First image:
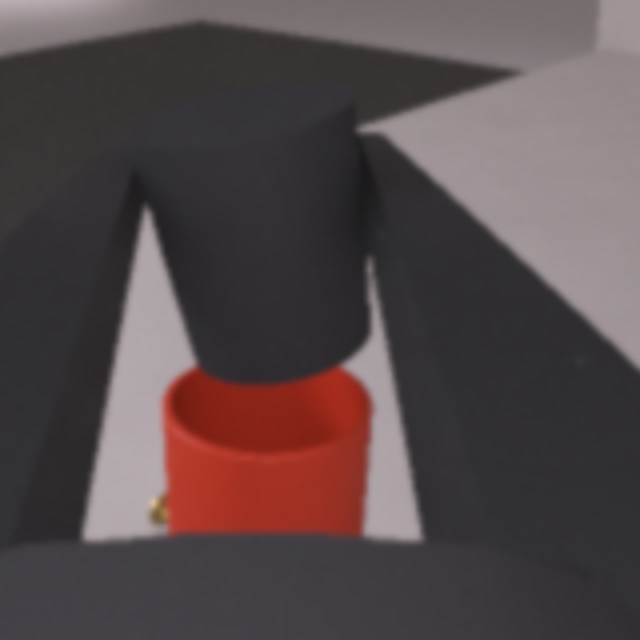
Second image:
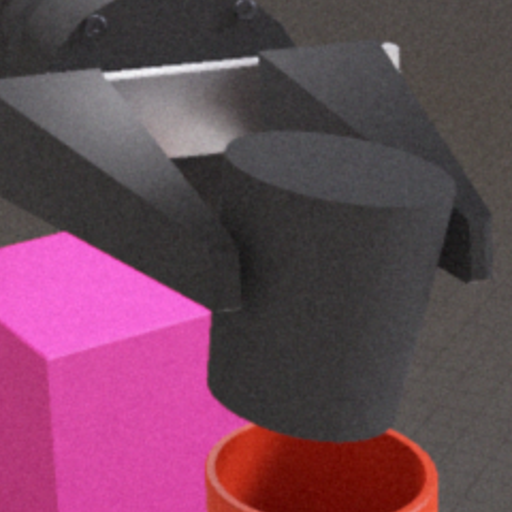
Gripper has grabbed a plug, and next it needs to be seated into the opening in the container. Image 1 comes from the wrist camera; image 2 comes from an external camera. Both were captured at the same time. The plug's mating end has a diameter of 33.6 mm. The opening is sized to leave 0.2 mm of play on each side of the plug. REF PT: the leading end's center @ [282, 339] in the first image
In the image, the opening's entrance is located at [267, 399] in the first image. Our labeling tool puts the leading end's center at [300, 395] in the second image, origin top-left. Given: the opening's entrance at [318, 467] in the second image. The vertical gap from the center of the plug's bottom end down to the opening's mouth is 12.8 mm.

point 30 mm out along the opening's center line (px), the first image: [269, 241]
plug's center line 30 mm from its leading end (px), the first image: [251, 171]
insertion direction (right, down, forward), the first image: [0.00, 0.95, 0.31]
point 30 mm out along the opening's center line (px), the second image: [314, 301]
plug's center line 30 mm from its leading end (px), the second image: [328, 225]
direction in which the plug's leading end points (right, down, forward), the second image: [-0.09, 0.96, 0.26]
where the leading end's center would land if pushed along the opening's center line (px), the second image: [301, 465]
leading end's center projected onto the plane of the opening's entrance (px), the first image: [281, 403]
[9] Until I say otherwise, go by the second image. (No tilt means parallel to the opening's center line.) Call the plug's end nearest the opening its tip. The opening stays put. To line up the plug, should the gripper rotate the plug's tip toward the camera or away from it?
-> Rotate the tip 3° away from the camera.
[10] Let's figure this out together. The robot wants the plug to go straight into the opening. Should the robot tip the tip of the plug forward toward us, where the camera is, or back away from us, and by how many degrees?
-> Back away from us, 3 degrees.
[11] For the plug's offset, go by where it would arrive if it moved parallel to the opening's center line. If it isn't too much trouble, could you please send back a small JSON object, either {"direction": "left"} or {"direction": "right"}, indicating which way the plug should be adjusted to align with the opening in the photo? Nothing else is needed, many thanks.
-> {"direction": "right"}
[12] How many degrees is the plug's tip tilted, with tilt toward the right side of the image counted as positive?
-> -10°
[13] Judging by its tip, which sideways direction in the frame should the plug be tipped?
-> Right
